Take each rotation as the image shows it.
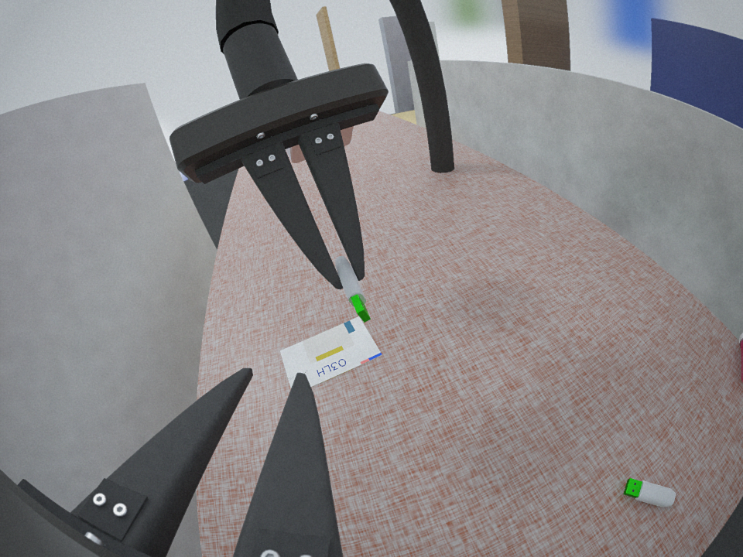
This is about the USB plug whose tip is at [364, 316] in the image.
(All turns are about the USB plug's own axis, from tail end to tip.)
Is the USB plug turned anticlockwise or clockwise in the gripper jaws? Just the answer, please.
anticlockwise
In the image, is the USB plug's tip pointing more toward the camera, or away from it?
toward
